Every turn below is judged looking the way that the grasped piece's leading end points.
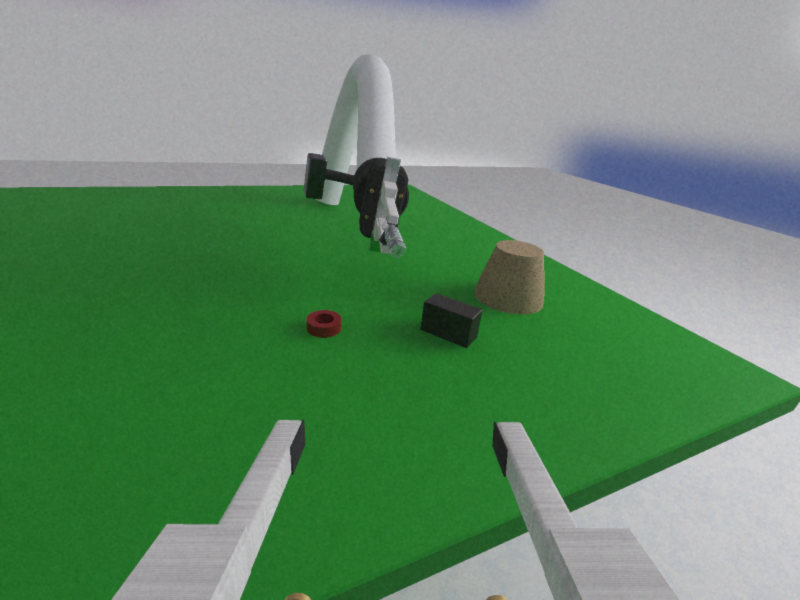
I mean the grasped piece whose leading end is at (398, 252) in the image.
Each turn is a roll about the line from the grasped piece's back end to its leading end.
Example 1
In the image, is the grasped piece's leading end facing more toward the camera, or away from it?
toward

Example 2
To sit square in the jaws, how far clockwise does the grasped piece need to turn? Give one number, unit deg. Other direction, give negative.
+18
